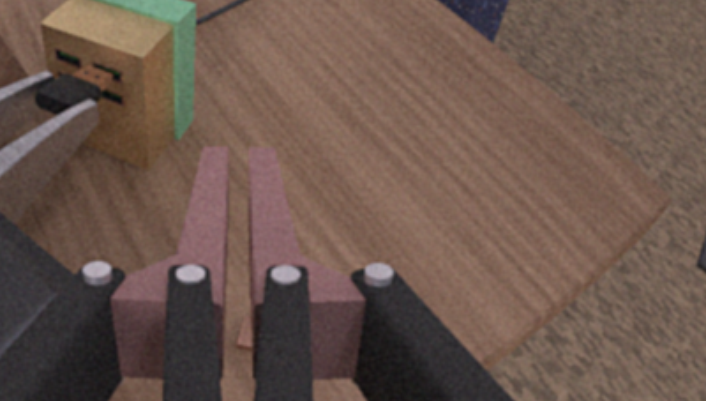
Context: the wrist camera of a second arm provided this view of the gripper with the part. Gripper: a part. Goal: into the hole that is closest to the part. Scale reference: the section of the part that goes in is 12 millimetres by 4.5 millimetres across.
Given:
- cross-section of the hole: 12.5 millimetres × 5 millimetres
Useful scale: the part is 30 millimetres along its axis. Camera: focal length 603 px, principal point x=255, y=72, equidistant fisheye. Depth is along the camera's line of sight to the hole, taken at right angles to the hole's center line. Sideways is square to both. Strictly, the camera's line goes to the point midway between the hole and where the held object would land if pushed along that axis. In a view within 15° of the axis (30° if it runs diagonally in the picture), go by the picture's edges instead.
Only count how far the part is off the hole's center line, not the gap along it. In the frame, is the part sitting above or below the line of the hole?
Above
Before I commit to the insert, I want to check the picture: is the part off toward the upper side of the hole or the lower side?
It's off toward the upper side in the picture.
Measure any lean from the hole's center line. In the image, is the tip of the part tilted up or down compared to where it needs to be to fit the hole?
down
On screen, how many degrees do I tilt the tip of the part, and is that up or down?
7°, up
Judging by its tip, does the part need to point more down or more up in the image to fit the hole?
up
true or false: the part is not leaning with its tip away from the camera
false
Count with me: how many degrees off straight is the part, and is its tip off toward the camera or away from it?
11 degrees, away from the camera.
